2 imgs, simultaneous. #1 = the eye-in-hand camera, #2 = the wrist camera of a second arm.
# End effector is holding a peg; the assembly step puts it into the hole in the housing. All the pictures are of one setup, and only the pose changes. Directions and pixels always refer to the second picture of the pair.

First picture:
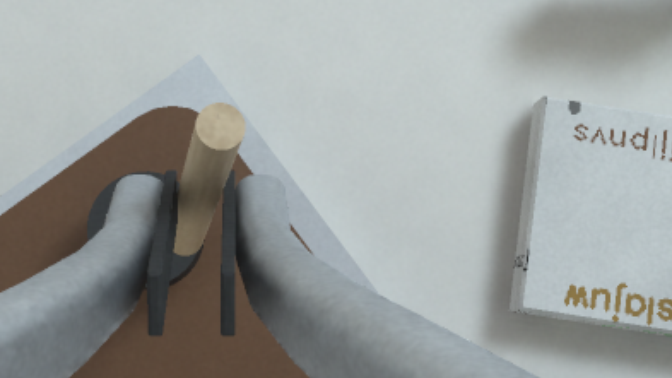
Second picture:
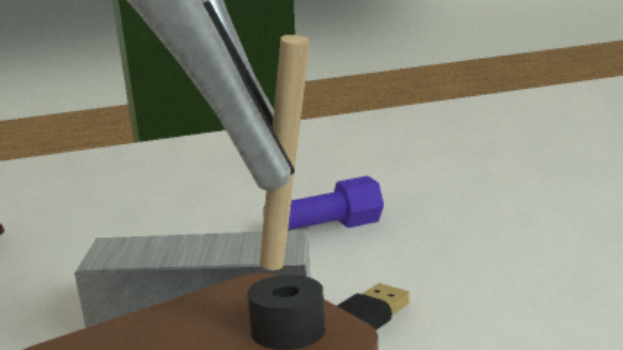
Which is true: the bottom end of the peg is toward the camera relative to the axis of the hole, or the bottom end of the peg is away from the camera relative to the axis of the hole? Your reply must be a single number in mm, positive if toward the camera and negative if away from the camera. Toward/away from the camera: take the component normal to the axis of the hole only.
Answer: 6.2
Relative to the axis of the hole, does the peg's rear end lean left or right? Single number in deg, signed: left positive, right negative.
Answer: -9
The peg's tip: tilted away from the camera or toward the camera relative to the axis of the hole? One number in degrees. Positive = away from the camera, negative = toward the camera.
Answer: 8
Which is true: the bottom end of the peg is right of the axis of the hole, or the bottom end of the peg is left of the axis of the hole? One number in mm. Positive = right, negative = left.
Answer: -2.6
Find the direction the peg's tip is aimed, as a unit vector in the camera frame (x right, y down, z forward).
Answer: [-0.09, 0.77, 0.64]

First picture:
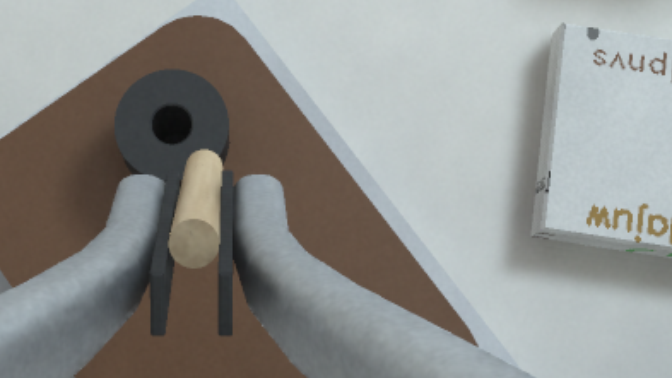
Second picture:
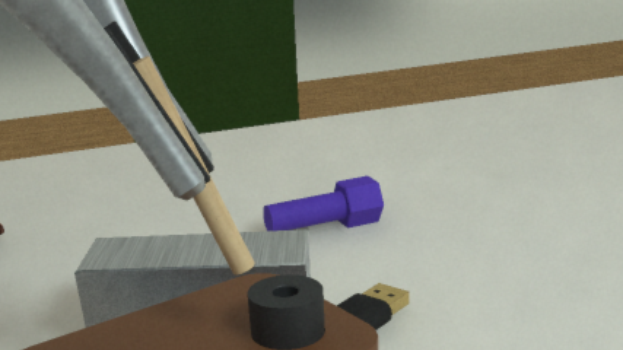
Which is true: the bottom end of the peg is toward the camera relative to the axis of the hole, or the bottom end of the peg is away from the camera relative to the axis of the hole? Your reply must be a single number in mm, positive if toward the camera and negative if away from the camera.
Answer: 4.4
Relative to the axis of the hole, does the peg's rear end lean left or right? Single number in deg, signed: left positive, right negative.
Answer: 21
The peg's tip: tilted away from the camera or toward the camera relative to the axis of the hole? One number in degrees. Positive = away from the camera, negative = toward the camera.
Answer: -2
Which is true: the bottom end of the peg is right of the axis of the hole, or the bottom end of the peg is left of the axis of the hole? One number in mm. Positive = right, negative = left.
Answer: -8.8
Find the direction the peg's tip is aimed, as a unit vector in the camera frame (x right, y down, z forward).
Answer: [0.42, 0.77, 0.47]
